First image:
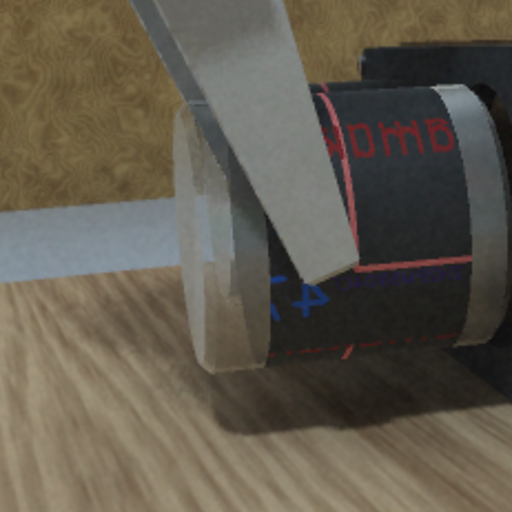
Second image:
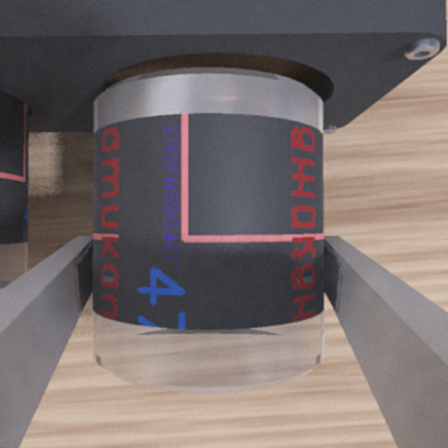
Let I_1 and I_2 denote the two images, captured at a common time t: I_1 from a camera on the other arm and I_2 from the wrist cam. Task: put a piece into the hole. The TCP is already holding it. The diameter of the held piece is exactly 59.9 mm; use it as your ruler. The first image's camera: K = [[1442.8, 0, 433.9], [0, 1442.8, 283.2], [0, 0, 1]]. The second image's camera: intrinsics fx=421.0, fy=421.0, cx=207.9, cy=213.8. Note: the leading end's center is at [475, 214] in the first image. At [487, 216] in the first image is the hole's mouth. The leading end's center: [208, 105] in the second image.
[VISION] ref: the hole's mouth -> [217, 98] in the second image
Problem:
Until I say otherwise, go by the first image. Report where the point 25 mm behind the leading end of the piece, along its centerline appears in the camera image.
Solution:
[370, 223]
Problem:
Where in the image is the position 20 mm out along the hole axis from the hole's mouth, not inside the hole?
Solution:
[403, 223]
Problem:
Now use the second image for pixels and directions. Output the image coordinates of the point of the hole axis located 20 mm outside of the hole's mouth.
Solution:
[217, 171]
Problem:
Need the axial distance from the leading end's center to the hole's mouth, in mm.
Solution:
2.1
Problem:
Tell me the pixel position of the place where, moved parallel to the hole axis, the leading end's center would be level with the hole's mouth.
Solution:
[208, 97]
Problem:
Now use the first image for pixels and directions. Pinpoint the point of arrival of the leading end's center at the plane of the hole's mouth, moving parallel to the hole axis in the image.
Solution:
[484, 213]
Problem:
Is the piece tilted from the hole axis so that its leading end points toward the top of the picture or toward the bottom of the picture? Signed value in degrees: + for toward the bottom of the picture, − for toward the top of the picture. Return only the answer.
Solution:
0
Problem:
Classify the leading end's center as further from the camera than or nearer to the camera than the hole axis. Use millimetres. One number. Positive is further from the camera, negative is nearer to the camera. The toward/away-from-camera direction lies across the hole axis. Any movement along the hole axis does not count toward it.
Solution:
2.3
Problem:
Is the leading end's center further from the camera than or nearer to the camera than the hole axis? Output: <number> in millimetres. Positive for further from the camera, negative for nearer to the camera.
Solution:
2.3
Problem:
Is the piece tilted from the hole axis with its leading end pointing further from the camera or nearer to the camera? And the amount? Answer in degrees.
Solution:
0°
